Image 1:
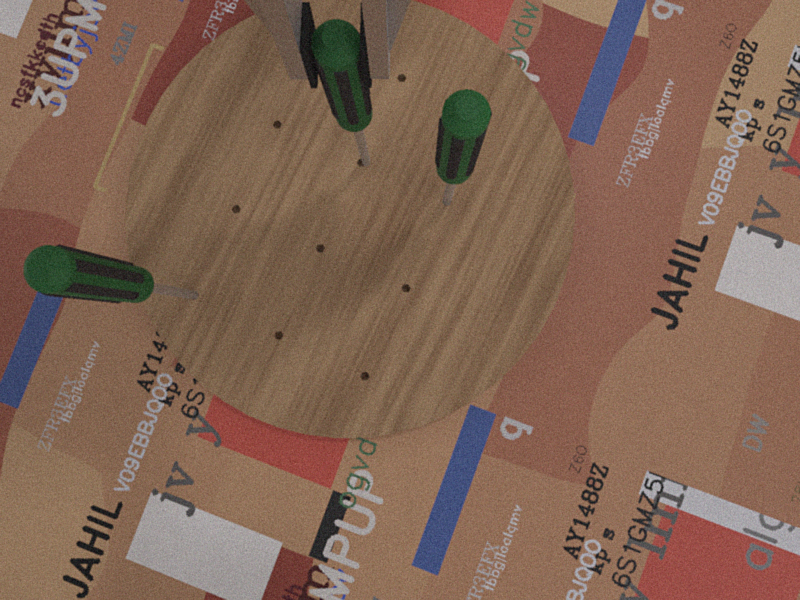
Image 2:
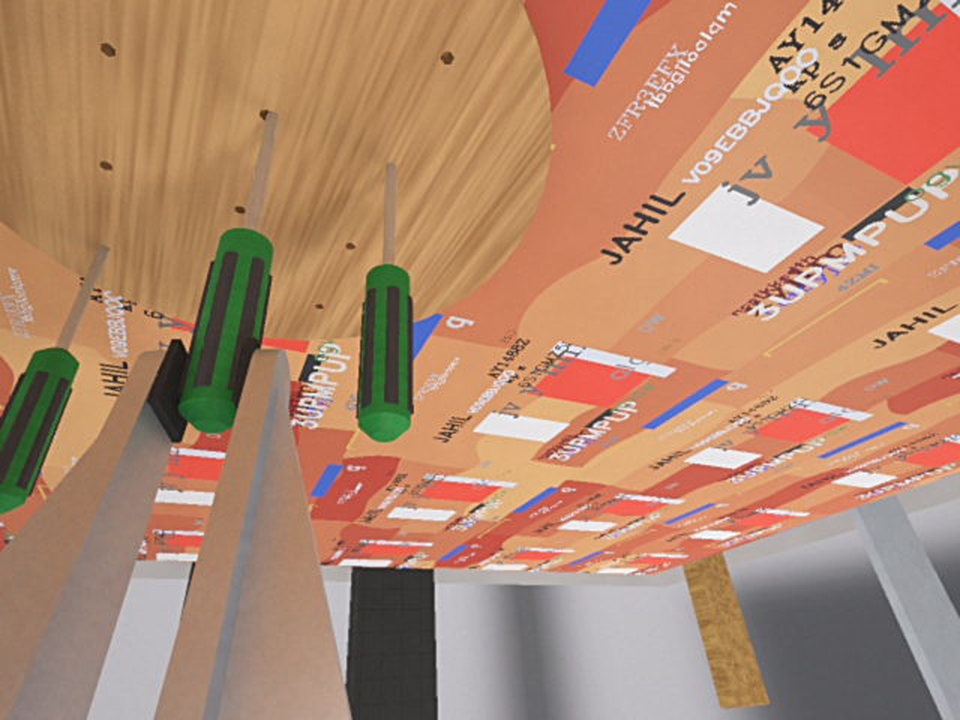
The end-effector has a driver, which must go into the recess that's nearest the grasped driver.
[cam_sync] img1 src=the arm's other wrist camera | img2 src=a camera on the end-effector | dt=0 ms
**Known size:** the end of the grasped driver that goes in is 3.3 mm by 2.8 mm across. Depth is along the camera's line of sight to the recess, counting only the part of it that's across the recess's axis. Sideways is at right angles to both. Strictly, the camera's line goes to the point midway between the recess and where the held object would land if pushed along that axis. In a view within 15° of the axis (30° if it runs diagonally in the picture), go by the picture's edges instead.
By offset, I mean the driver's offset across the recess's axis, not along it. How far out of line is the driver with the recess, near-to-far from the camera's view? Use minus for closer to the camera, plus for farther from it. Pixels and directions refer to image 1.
-0.6 mm
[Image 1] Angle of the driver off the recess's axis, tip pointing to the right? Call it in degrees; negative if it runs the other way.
-1
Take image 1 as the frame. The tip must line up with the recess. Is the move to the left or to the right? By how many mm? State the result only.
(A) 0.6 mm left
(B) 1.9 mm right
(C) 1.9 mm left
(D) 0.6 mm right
C
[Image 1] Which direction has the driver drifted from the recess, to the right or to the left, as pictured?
It has drifted to the right.
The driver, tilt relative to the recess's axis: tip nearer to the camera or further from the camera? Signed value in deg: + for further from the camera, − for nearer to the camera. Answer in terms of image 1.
1
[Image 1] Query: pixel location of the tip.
(366,162)
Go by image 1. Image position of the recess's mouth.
(361,162)
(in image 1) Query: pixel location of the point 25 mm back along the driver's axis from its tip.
(360,140)
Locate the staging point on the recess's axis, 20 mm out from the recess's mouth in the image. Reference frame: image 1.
(355,144)
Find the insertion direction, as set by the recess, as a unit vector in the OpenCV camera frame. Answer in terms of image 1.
[0.03, 0.06, 1.00]
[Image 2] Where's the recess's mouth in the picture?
(265,115)
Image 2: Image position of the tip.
(273,116)
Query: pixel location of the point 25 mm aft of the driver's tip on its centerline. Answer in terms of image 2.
(260,177)
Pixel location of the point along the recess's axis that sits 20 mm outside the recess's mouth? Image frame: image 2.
(254,162)
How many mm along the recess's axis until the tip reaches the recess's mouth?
0.2 mm
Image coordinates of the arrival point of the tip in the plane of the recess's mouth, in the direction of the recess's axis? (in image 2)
(273,115)
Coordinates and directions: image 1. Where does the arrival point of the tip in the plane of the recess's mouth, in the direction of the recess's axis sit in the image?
(366,162)
